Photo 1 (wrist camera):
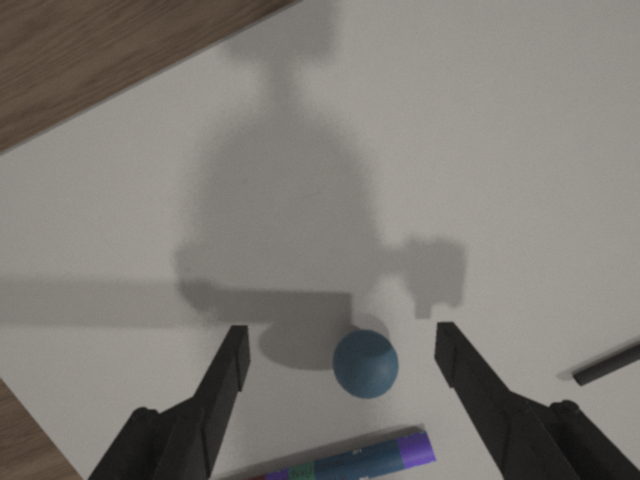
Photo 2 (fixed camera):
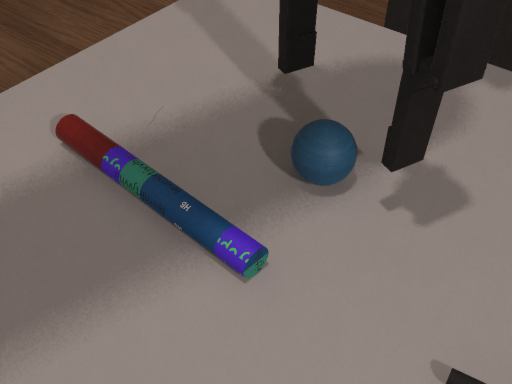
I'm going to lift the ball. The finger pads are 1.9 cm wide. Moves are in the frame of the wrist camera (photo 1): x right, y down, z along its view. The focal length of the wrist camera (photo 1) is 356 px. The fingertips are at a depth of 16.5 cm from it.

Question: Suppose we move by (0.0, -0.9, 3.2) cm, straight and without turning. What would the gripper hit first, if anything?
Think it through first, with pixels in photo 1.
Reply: Path of the gripper's tip: (342, 341) to (338, 308)
Height above the table: 2.9 cm to -0.5 cm
After 2.9 cm, a finger hits the table at (419, 295).
Answer: The table

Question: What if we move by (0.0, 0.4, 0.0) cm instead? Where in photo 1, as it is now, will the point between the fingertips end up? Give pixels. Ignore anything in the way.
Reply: (342, 351)

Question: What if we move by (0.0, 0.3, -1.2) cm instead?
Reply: (344, 357)

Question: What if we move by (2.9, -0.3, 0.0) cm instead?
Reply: (404, 336)
